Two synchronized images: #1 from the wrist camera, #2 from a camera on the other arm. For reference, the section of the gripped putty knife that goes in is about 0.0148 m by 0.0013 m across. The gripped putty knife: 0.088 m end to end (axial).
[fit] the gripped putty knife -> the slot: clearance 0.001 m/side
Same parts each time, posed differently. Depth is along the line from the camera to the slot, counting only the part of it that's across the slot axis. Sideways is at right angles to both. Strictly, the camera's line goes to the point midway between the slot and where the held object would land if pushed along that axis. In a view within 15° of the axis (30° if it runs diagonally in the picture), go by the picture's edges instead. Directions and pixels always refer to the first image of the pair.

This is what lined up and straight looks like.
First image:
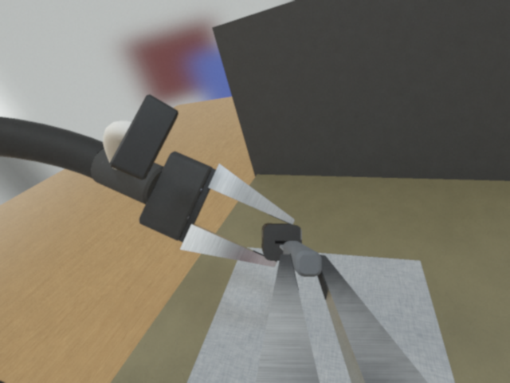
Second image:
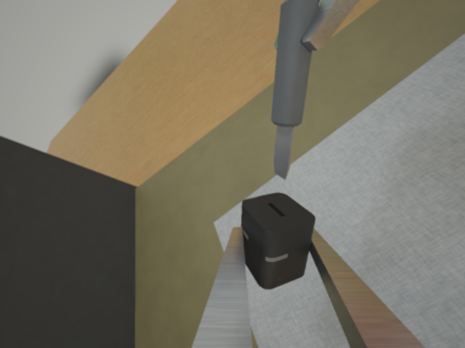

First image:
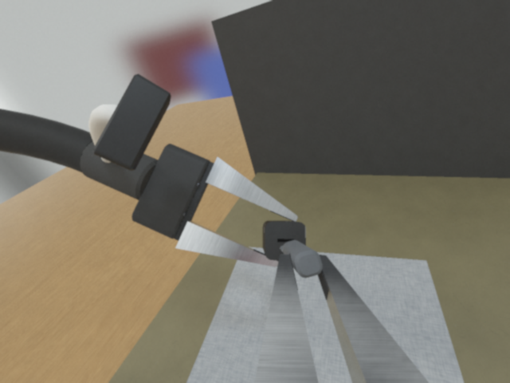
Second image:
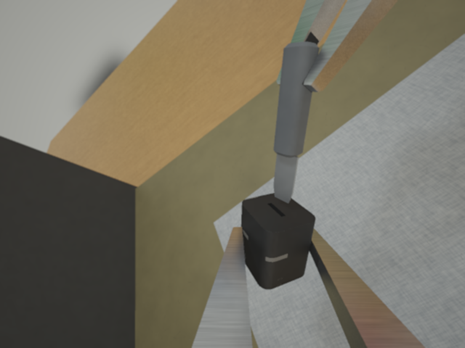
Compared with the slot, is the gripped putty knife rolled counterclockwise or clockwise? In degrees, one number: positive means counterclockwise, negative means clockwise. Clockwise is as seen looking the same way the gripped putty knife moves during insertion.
16.6

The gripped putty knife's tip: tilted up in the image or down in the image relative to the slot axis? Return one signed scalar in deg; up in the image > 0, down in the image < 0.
0.2

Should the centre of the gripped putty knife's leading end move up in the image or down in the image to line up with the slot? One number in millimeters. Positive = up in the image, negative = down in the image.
3.4

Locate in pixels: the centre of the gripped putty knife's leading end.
[286, 244]

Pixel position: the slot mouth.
[285, 240]

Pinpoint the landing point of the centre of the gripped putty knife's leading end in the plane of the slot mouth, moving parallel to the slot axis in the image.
[285, 244]

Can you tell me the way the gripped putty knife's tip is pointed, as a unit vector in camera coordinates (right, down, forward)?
[-0.01, 0.10, 1.00]

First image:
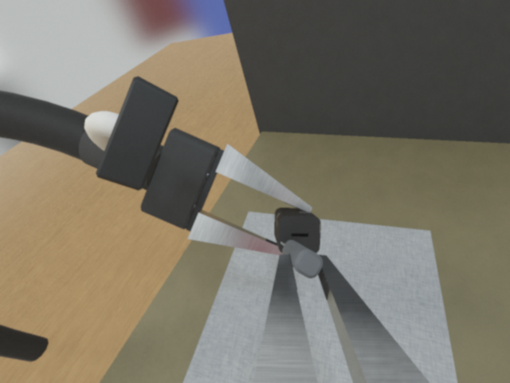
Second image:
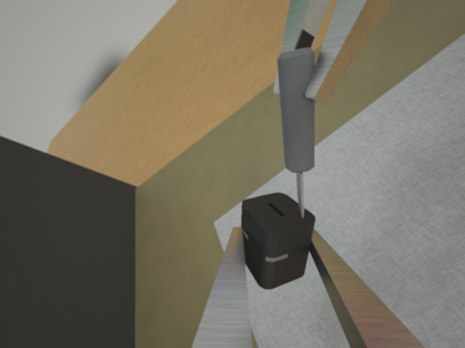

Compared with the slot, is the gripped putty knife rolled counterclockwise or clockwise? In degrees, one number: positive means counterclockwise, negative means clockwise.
-28.7

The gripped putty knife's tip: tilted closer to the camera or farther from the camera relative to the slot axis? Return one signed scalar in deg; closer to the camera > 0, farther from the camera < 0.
-10.6

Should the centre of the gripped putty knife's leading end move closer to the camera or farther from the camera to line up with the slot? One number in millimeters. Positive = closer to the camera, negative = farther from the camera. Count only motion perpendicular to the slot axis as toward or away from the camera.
1.1

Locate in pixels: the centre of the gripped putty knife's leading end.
[286, 245]

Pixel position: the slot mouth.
[299, 235]

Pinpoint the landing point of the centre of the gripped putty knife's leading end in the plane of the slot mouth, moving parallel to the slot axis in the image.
[285, 243]

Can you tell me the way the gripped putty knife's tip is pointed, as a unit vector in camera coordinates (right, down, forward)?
[-0.02, 0.10, 0.99]

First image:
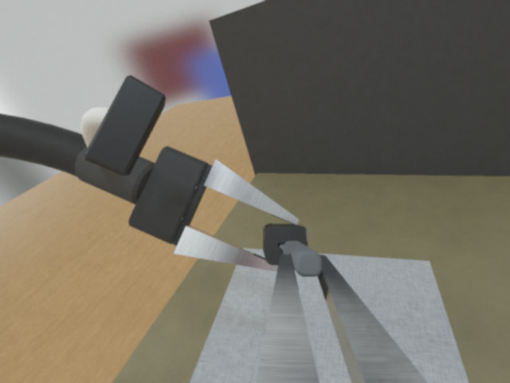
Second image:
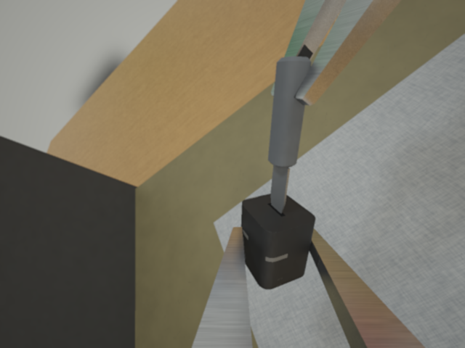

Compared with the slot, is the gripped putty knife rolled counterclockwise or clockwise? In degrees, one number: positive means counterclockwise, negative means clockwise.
0.0

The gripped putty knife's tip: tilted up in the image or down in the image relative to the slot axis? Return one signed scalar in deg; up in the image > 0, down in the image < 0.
0.1

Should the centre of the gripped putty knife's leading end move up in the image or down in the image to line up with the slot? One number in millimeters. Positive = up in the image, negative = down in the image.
0.0

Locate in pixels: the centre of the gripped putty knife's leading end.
[286, 244]

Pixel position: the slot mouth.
[286, 244]

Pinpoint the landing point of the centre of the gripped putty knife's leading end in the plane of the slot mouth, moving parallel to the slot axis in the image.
[286, 244]

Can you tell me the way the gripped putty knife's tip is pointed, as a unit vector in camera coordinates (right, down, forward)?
[-0.01, 0.10, 1.00]

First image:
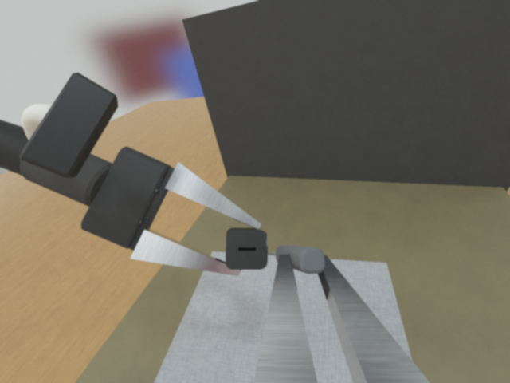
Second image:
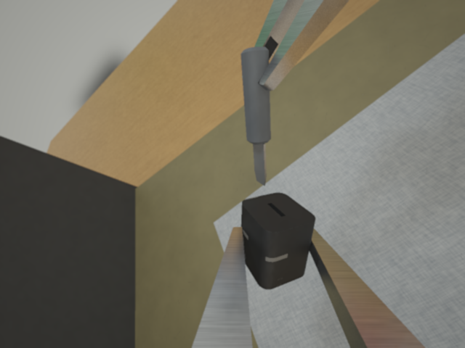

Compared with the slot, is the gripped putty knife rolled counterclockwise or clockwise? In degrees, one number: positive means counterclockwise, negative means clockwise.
1.0

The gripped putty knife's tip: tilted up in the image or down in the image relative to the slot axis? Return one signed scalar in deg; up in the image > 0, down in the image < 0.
-5.3

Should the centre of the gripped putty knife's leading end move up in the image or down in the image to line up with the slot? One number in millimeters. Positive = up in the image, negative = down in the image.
2.6

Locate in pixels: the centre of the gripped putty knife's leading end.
[274, 252]

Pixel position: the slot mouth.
[247, 249]

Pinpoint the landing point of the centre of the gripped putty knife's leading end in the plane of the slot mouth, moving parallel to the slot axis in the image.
[272, 251]

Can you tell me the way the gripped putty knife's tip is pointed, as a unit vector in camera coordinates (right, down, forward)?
[-0.18, 0.20, 0.96]

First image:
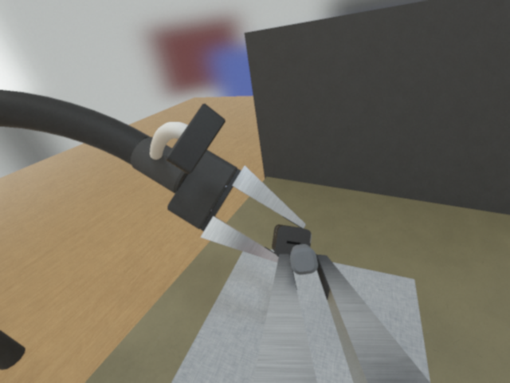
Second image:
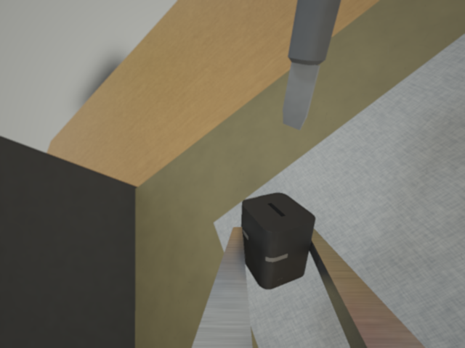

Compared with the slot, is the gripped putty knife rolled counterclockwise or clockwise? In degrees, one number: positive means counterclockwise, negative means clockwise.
17.4

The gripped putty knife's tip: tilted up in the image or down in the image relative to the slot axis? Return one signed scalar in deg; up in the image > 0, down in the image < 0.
-4.6

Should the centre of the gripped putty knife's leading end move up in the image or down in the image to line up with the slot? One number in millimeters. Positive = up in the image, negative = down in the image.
1.3

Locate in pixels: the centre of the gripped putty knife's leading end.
[301, 251]

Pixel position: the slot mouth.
[293, 243]

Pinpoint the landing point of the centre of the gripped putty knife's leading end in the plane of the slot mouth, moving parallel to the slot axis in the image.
[291, 244]

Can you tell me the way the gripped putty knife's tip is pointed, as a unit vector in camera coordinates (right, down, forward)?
[0.17, 0.18, 0.97]
